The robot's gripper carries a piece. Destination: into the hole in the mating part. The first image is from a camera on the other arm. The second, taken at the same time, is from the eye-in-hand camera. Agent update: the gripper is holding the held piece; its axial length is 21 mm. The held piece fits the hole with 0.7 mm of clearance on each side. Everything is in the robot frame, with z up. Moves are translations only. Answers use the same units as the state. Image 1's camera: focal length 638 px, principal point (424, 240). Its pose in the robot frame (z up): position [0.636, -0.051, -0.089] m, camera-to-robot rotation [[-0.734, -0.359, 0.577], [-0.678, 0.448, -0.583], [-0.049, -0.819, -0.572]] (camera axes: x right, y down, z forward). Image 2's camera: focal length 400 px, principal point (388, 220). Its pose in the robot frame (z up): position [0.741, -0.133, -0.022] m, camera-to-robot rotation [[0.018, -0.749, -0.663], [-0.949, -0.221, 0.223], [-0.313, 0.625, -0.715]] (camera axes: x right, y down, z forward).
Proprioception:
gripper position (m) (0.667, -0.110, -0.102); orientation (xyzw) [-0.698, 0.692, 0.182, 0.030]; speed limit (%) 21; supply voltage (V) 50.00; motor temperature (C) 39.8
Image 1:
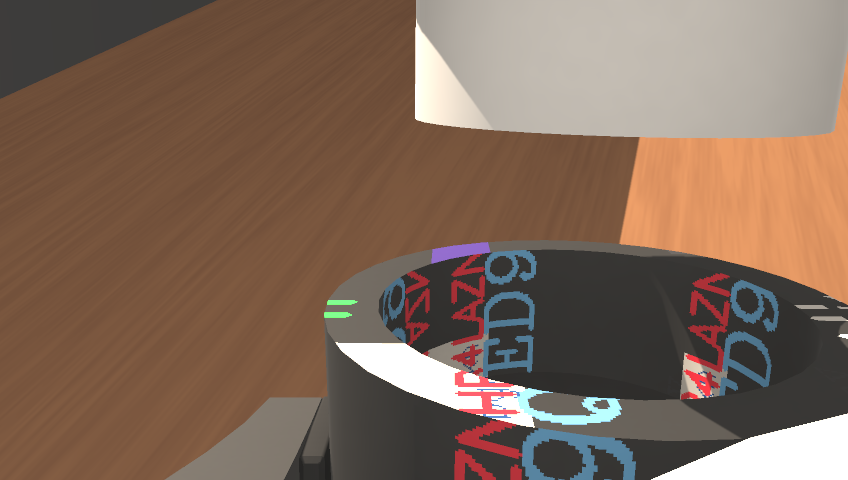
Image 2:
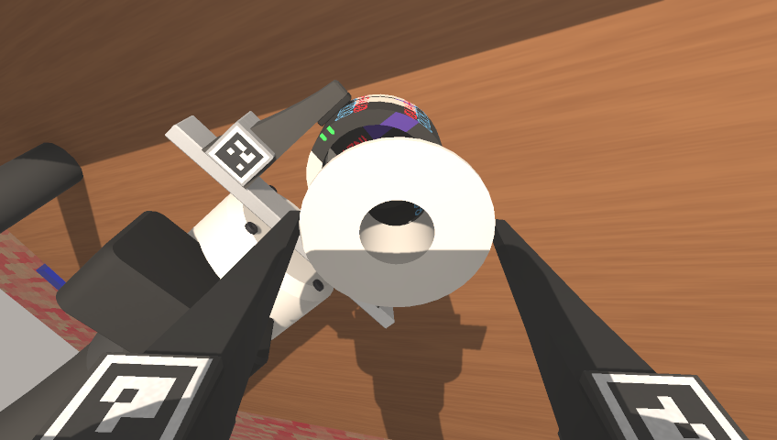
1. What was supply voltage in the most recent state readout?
50.00 V

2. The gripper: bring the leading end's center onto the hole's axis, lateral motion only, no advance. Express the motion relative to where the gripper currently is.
(-0.002, 0.006, 0.002)

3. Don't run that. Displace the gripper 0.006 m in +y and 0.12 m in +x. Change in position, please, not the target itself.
(0.120, 0.006, 0.000)
